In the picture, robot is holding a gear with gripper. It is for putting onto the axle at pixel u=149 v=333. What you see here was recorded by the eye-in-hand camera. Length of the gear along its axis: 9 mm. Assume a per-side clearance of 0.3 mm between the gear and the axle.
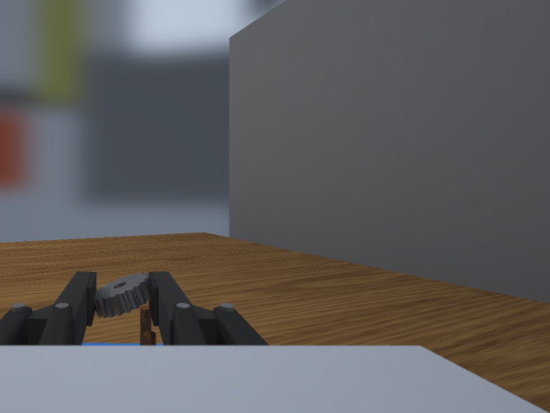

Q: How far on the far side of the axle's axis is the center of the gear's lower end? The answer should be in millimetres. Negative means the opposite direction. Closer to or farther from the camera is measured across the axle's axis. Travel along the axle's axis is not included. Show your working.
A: Lower end at (126, 302), axle at (149, 333)
Gap along the axis ≈ 12.5 mm
Pushed straight on, it lands at (126, 327)
Its miss has a component of 5.8 px to the far side
Scale that way ≈ 0.87 px/mm
Offset = 5.8 / 0.87 = 6.7 mm
So: 6.7
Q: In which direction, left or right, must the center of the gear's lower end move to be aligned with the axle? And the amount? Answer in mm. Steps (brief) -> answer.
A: Lower end at (126, 302), axle at (149, 333)
Gap along the axis ≈ 12.5 mm
Pushed straight on, it lands at (126, 327)
Its miss has a component of 23.2 px left
Scale that way ≈ 2.04 px/mm
Offset = 23.2 / 2.04 = 11.4 mm
So: right, 11.4 mm
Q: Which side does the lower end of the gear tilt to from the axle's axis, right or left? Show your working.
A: Lower end at (126, 302)
10 mm back along its center line: (119, 283)
If it were straight, that would be at (126, 282)
The difference has a component of 6.9 px left
At about 1.99 px/mm, that's 6.9 / 1.99 = 3.5 mm
Its upper end leans asin(3.5 / 10) = 20° that way, so its lower end points right
So: right
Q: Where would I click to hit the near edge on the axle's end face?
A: (149, 336)
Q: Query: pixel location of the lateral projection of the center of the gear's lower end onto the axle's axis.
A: (149, 307)
